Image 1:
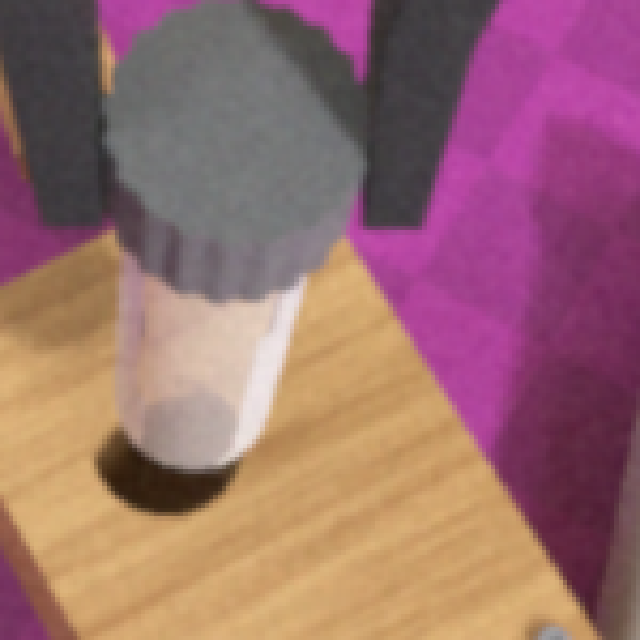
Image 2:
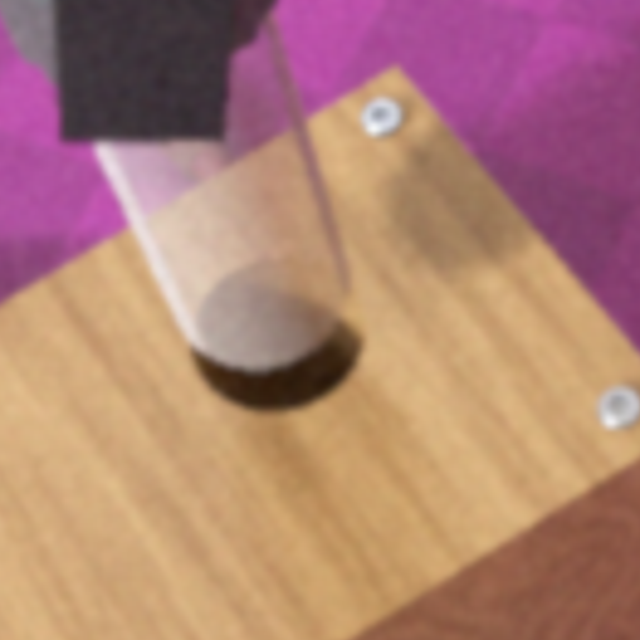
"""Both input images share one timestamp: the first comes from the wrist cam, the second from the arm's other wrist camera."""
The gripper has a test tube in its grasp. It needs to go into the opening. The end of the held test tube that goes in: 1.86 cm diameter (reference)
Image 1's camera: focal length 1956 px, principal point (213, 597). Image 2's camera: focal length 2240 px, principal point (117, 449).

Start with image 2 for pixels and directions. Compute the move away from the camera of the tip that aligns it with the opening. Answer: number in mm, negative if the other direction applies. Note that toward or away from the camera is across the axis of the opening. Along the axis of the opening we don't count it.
3.2
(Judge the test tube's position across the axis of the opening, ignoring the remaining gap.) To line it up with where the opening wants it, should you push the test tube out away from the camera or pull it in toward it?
Push out
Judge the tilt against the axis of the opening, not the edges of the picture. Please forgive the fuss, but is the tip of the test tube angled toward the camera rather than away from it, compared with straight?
No
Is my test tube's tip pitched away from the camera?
Yes.
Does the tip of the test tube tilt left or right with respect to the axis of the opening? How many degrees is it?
Right, 3 degrees
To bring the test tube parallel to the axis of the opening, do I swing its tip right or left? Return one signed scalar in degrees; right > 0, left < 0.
-3
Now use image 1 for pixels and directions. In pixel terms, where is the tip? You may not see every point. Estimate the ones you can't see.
(191, 397)
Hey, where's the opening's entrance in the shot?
(167, 444)
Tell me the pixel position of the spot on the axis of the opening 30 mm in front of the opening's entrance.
(161, 351)
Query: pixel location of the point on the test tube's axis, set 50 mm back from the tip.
(221, 223)
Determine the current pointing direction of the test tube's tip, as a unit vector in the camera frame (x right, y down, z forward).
[-0.07, 0.23, 0.97]
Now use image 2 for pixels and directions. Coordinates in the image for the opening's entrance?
(277, 334)
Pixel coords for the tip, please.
(262, 289)
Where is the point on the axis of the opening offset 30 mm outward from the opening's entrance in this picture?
(240, 188)
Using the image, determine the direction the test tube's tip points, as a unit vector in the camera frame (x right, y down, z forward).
[0.22, 0.37, 0.90]
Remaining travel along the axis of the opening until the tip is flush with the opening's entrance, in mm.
15.5 mm
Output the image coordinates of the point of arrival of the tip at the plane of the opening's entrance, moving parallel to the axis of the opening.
(280, 359)
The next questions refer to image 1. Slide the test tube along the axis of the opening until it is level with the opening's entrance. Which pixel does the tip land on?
(192, 443)
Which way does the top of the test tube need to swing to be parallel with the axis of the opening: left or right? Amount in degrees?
Left, 4 degrees
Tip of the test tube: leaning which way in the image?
Left
